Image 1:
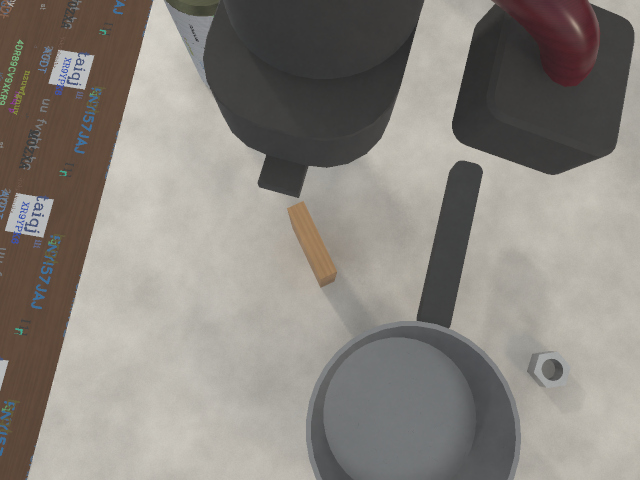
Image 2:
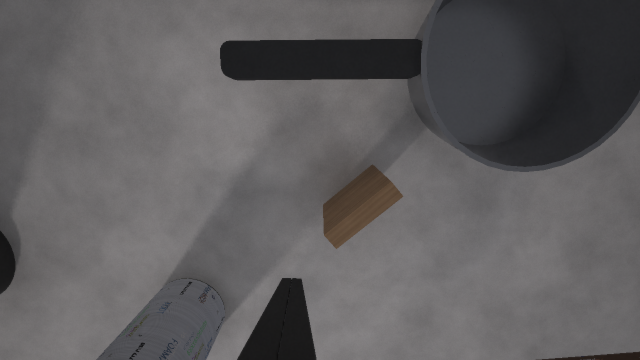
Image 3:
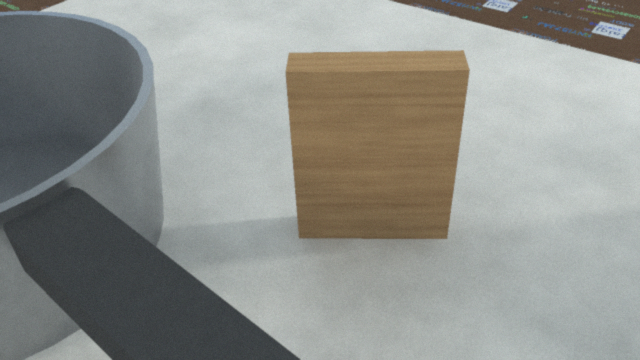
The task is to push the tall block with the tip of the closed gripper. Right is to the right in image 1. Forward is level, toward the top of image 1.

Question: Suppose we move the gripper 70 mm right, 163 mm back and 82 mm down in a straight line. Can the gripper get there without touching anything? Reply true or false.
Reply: true
